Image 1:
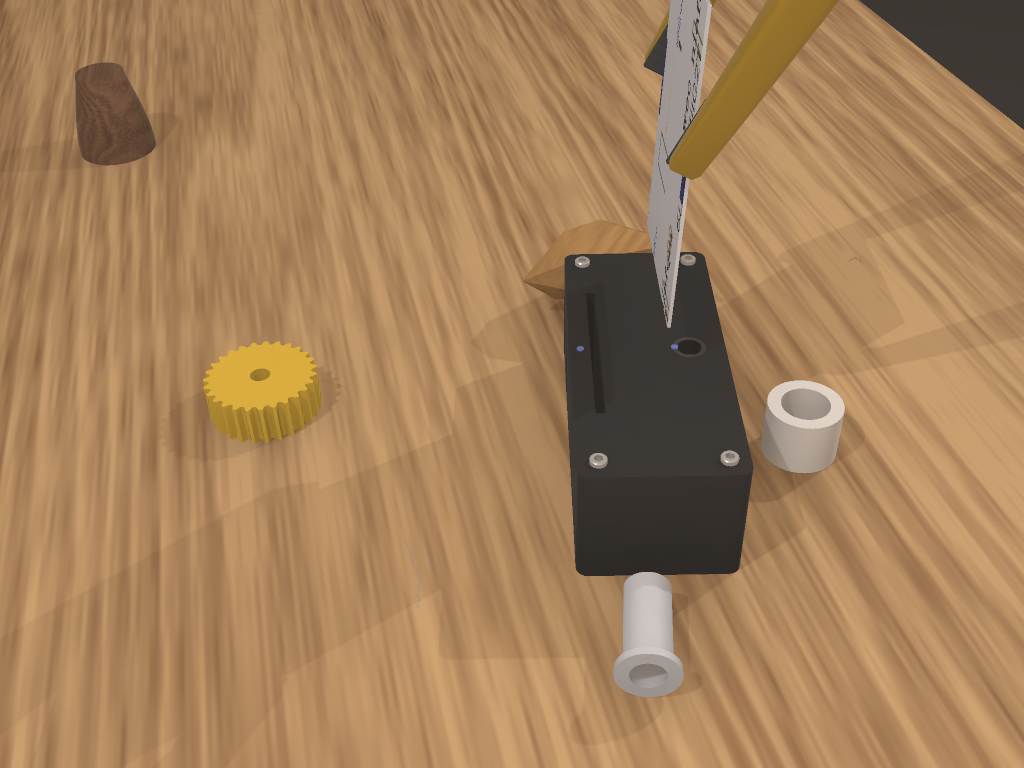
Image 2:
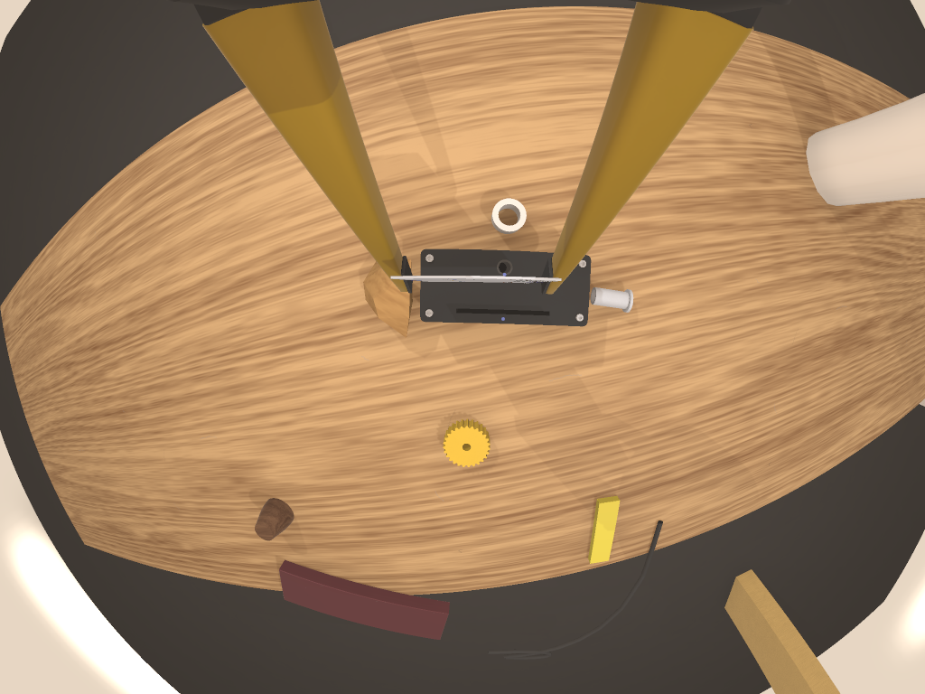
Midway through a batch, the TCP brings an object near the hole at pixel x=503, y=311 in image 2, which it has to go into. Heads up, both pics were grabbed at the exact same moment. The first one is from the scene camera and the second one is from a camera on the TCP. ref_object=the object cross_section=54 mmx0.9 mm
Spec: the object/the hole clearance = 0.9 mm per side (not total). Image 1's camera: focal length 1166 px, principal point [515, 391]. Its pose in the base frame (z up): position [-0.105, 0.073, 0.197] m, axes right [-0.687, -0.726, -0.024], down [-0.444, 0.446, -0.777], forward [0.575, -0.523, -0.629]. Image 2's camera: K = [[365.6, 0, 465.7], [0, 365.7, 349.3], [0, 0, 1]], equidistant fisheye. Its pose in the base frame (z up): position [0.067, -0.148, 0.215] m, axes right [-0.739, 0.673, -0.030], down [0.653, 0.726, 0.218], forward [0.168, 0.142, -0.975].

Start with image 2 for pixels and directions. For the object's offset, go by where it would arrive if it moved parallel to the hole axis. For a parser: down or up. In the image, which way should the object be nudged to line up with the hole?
down
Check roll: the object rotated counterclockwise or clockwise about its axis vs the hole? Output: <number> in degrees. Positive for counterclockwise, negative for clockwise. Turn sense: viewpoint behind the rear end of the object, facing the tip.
1
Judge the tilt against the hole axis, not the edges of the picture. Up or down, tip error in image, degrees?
Down 3°
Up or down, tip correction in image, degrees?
Up 3°
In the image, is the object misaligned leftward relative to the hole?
Yes
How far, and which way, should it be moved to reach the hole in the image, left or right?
15 mm right
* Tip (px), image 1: [657, 272]
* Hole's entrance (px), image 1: [595, 349]
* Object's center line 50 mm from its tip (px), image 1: [677, 106]
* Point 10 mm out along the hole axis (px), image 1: [595, 319]
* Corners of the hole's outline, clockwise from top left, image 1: [585, 292], [594, 292], [605, 413], [595, 413]
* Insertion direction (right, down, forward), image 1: [0.02, 0.78, 0.63]
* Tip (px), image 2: [478, 281]
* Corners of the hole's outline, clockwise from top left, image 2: [456, 308], [549, 311], [549, 315], [456, 312]
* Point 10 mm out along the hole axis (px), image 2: [504, 314]
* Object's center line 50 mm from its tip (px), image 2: [477, 279]
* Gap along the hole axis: 15 mm
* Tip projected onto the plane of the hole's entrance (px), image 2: [478, 280]
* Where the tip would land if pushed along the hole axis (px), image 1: [655, 315]
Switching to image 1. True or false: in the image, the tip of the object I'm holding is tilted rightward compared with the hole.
False
